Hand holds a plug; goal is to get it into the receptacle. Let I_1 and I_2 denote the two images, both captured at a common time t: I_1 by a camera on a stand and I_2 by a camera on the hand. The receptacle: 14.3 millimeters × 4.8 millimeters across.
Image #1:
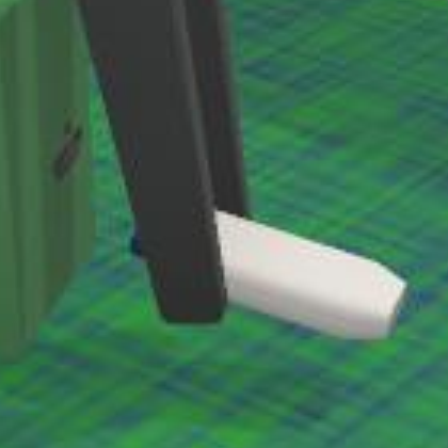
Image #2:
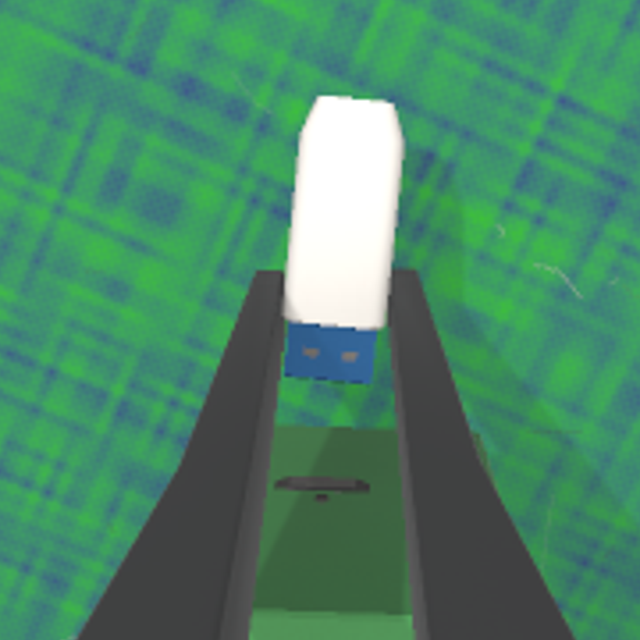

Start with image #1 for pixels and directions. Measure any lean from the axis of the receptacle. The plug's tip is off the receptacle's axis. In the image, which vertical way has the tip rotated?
Up

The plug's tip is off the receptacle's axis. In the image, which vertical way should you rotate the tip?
Down

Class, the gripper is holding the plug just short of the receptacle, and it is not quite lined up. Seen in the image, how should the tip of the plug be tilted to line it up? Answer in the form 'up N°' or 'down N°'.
down 10°

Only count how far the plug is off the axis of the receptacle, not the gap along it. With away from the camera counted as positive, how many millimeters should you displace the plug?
-5.9 mm

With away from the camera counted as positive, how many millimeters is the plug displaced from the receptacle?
5.9 mm

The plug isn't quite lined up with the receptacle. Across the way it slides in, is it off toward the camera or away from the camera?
away

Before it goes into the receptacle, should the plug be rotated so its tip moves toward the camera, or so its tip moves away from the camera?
It should be rotated so its tip moves away from the camera.

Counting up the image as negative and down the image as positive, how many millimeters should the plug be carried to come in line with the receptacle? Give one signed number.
-10.4 mm
